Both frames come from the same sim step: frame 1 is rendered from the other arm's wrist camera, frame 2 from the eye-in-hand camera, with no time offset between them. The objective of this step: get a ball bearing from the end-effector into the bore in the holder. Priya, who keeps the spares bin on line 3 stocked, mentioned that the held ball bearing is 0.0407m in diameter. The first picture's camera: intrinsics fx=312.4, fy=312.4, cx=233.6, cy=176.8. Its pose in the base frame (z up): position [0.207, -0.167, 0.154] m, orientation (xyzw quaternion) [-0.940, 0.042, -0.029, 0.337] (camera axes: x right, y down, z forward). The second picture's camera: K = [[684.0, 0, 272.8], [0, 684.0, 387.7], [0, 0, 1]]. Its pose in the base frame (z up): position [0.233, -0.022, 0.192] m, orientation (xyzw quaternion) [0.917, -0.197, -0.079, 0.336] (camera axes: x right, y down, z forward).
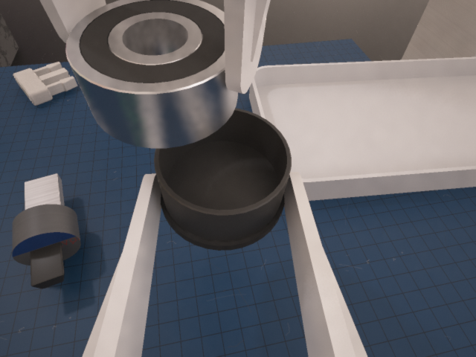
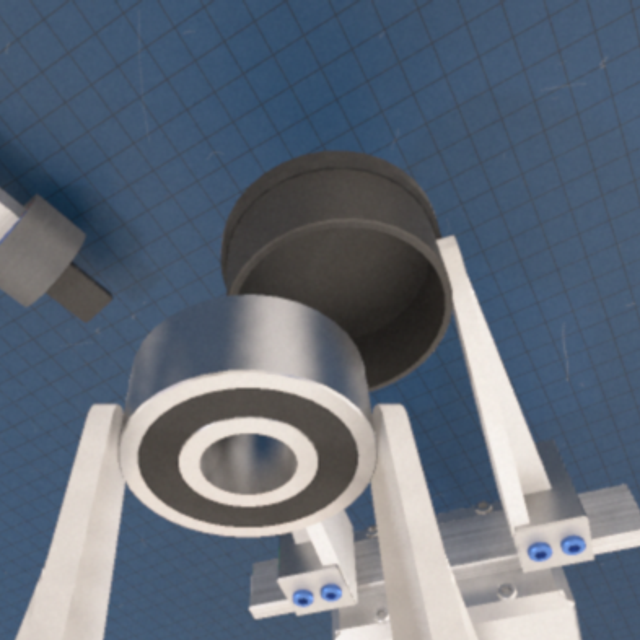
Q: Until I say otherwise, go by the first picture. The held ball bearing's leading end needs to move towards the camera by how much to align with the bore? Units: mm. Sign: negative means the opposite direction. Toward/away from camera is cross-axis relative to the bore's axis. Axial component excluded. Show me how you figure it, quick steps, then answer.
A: The first picture: leading end at (165, 93), bore at (223, 153)
The second picture: leading end at (248, 388), bore at (338, 319)
Let g be the gap along the axis, d the offset away from the first picture's camera, and s the offset to the right in the first picture
s ≈ -15.6 mm
In the first picture it looks 16.8 mm out along the axis: 0.63 g + 0.77 d + 0.09 s = 16.8
In the second picture it looks 9.4 mm out along the axis: 0.64 g - 0.74 d - 0.22 s = 9.4
Solving: g = 18.8 mm, d = 8.2 mm
So: 8.2
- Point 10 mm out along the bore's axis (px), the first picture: (223, 132)
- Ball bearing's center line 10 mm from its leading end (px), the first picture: (160, 62)
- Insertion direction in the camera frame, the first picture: [-0.04, 0.57, 0.82]
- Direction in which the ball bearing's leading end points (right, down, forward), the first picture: [-0.04, 0.57, 0.82]
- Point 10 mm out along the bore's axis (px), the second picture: (343, 353)
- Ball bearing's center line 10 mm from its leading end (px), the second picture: (248, 431)
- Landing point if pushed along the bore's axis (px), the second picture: (248, 319)
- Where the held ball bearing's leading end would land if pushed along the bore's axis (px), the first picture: (174, 138)
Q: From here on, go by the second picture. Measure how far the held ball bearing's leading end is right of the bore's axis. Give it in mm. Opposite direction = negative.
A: -17.5
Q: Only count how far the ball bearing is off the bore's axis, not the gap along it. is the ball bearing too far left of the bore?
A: yes
